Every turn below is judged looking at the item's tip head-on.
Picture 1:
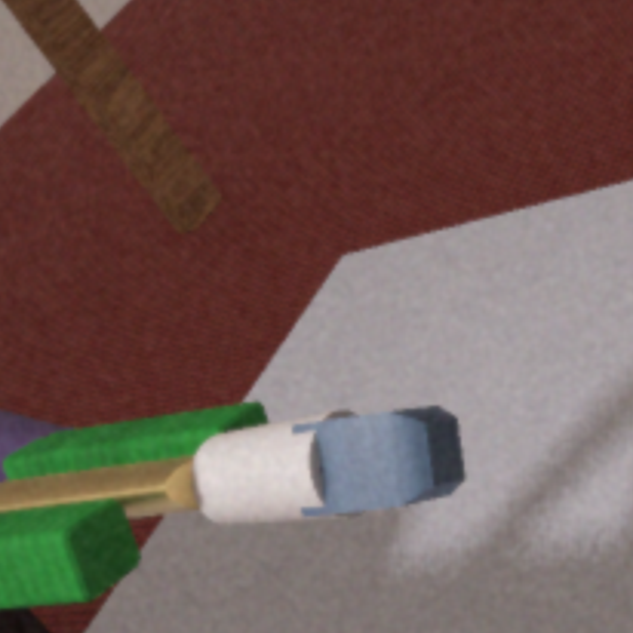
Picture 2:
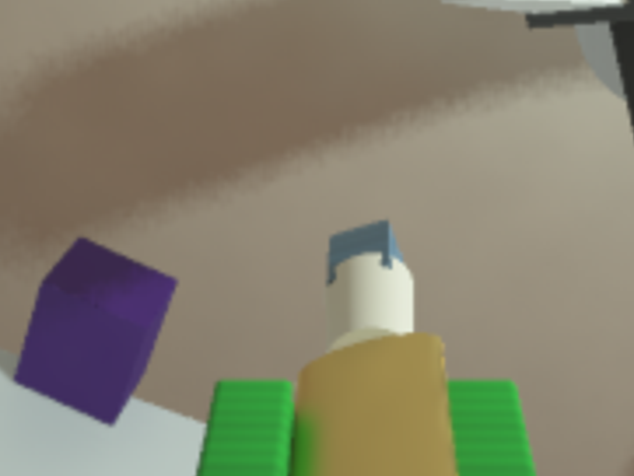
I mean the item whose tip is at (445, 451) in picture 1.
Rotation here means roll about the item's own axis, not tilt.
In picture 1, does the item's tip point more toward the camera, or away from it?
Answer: toward

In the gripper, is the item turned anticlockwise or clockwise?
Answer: clockwise

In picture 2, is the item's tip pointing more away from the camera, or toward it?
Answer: away
